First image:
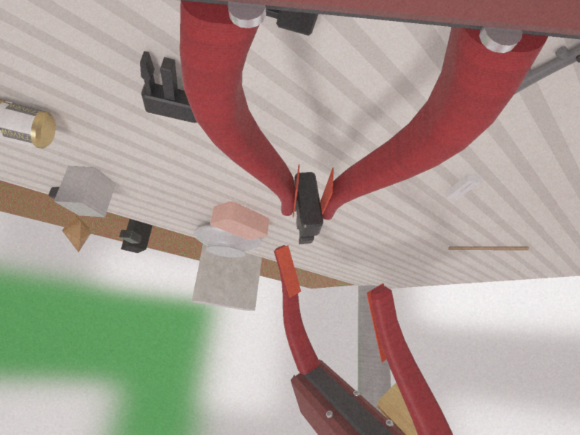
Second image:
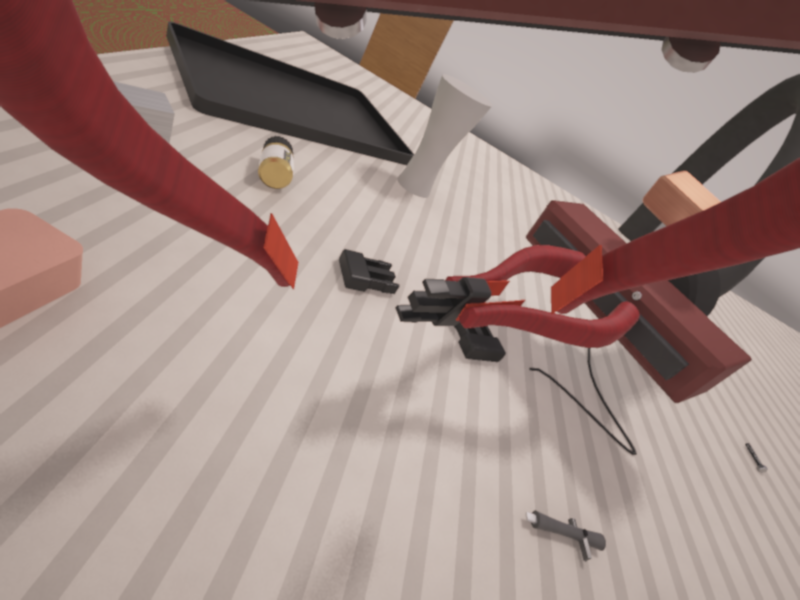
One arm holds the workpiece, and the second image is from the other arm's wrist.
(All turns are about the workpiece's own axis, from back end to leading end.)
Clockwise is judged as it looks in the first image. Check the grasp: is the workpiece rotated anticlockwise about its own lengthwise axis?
Yes
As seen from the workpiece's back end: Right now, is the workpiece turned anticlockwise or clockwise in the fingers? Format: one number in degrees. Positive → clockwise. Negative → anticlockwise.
-12
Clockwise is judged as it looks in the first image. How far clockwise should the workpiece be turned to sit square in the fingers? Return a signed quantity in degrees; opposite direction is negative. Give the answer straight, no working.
12
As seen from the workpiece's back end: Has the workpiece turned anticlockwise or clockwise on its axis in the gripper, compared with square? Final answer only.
Anticlockwise
